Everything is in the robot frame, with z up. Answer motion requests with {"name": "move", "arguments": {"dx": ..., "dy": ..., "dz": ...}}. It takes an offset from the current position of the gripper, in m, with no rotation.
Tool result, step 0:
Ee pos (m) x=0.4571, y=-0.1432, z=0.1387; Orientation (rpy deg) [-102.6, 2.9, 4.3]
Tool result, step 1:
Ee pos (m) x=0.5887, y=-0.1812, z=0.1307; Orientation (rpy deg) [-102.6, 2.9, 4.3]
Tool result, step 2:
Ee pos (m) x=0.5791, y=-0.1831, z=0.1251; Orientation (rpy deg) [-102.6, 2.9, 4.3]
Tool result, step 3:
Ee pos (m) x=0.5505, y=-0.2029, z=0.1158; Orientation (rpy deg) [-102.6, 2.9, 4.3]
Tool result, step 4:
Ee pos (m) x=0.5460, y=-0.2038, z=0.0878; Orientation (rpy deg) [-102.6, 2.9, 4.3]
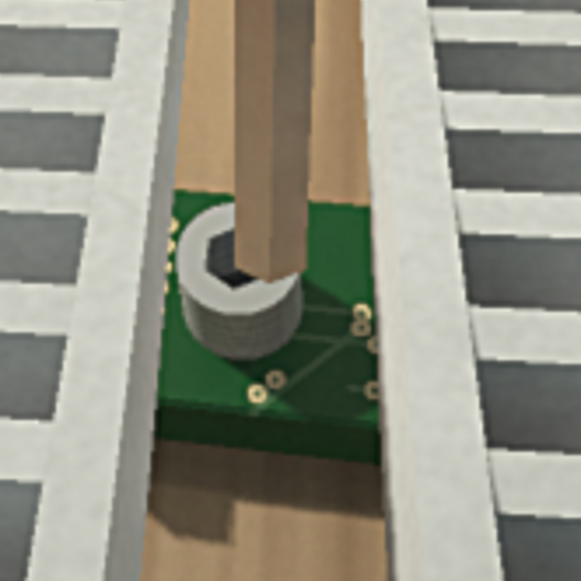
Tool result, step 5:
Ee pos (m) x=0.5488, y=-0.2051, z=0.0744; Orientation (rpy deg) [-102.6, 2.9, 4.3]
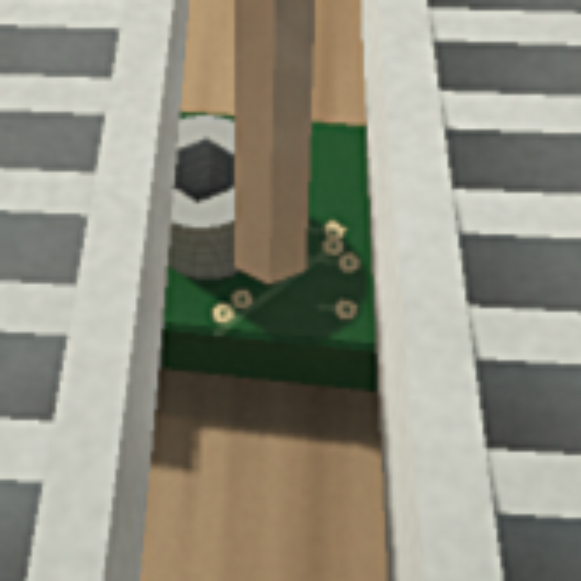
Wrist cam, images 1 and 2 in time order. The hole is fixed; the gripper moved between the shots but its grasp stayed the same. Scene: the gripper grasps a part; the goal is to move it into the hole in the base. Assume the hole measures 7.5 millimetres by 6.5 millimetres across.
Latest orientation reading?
[-102.6, 2.9, 4.3]
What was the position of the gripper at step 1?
x=0.5887, y=-0.1812, z=0.1307
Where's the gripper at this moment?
x=0.5488, y=-0.2051, z=0.0744
